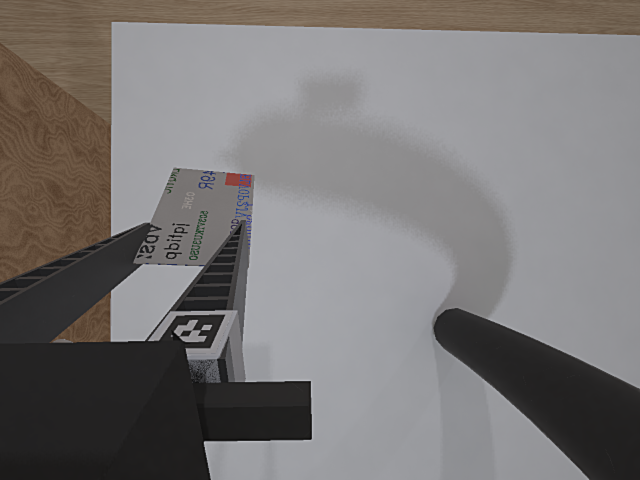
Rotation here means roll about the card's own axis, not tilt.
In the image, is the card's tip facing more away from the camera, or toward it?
Away
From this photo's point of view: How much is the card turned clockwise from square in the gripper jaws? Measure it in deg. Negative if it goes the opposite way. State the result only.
11
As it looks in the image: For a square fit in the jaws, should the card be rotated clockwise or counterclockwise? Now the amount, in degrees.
11° counterclockwise
